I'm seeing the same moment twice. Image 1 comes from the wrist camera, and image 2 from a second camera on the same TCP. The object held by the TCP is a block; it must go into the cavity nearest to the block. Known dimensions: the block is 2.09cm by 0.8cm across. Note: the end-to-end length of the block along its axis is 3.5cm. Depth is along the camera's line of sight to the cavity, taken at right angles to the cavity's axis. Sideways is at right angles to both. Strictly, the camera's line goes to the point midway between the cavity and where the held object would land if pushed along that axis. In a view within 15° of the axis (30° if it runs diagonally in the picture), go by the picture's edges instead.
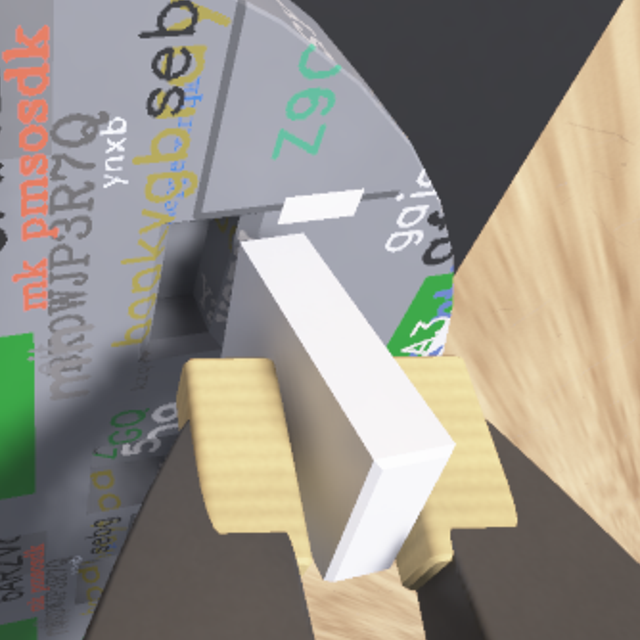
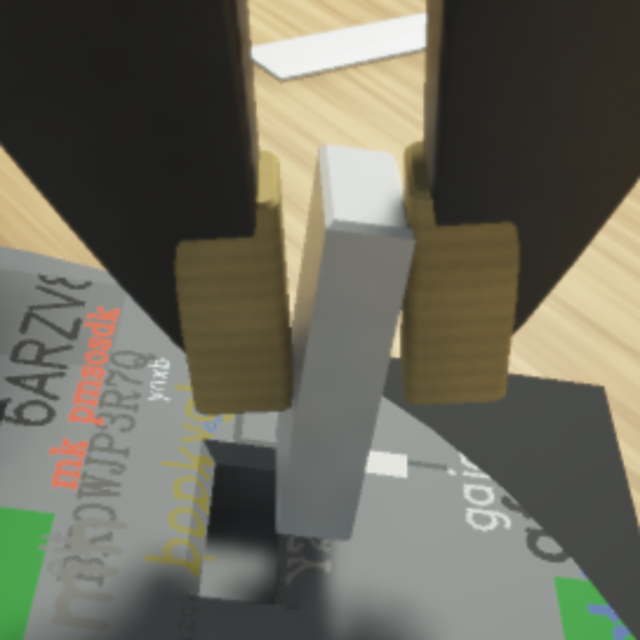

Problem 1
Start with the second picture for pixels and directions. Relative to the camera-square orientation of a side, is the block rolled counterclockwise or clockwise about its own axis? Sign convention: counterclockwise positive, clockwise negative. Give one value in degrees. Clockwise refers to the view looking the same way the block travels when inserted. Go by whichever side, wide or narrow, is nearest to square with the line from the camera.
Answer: 7
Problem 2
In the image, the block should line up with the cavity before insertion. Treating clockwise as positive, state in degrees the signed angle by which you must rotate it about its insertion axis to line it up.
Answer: +2°
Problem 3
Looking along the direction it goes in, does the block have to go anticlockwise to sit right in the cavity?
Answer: No
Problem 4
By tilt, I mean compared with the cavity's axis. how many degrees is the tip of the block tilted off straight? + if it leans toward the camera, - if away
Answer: +8°
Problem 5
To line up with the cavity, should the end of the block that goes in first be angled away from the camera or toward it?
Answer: away
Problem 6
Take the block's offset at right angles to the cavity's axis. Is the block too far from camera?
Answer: Yes
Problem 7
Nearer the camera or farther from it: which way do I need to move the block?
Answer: Nearer the camera.
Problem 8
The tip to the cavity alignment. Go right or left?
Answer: left
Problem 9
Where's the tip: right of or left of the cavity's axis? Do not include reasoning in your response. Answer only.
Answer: right
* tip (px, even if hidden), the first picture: (256, 302)
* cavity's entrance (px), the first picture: (195, 293)
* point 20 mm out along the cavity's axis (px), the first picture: (247, 416)
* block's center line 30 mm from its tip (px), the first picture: (363, 485)
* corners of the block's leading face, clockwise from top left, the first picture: (242, 242), (294, 235), (268, 353), (223, 360)
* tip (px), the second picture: (310, 486)
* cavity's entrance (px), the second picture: (248, 518)
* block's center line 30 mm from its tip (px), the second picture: (355, 233)
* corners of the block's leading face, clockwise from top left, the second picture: (280, 437), (334, 443), (342, 540), (282, 534)
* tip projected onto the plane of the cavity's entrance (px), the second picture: (304, 514)
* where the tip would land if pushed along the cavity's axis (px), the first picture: (244, 277)
